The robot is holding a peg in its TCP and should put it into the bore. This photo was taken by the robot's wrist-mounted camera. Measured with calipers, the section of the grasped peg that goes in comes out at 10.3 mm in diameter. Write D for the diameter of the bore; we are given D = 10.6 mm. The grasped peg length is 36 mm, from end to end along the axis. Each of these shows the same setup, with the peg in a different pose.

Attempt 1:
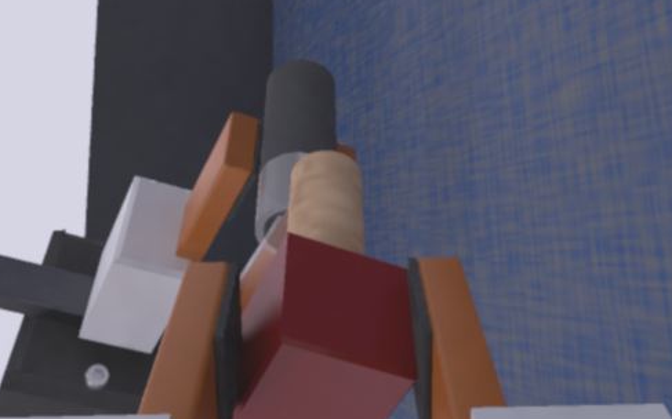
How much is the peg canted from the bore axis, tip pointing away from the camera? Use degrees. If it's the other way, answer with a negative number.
4.2
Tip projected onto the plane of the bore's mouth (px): [326, 173]
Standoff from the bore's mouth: 1.0 mm

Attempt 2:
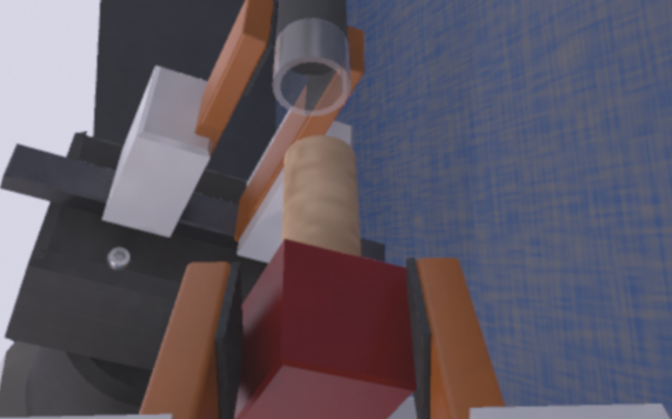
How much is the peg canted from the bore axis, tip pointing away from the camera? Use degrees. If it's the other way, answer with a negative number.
-3.9
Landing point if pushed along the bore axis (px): [320, 68]
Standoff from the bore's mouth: 21.1 mm

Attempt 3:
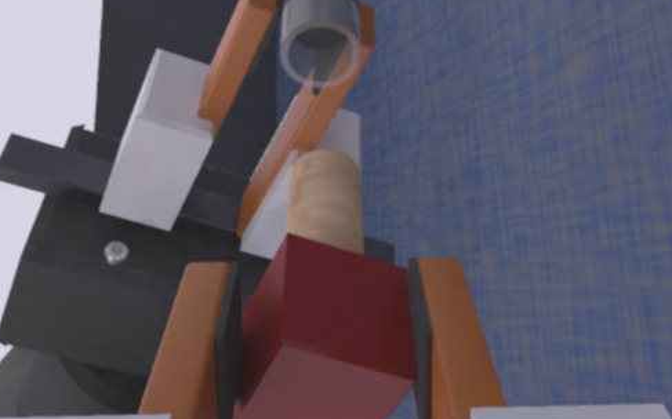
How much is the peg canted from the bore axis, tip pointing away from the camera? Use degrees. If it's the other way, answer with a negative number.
1.1
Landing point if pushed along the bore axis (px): [325, 97]
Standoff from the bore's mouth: 18.6 mm

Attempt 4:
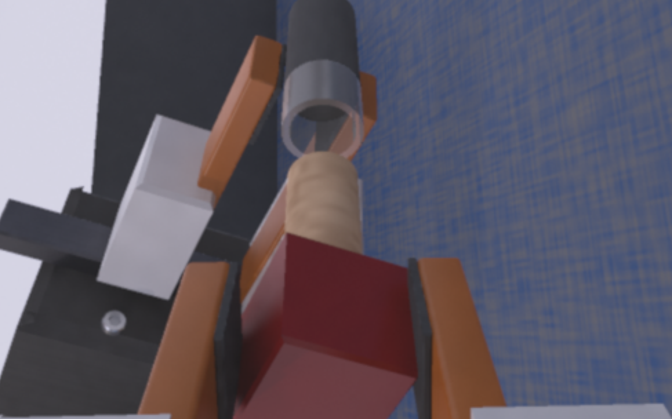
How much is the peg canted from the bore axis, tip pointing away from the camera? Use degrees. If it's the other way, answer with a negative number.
0.0
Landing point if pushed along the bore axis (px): [322, 131]
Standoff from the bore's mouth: 11.0 mm
